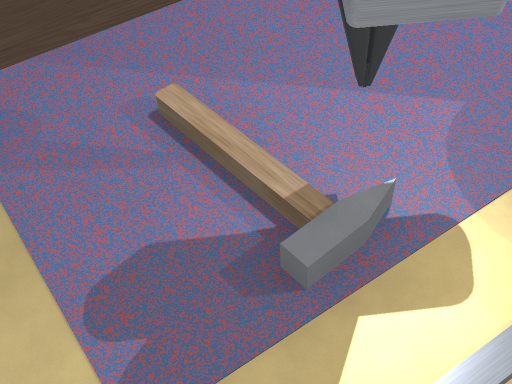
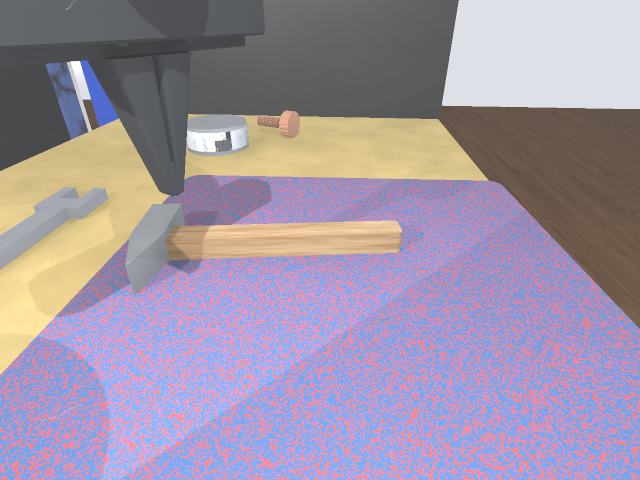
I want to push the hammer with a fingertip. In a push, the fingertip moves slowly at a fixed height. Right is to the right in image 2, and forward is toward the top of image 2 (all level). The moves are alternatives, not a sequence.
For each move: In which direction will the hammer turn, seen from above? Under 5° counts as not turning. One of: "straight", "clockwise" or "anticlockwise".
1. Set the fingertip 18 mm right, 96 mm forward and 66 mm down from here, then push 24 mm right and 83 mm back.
clockwise
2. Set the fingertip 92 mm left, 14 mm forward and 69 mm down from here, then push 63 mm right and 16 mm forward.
anticlockwise
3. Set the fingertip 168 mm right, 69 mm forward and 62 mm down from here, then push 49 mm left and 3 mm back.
straight
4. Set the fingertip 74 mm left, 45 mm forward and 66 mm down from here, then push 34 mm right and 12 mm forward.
straight
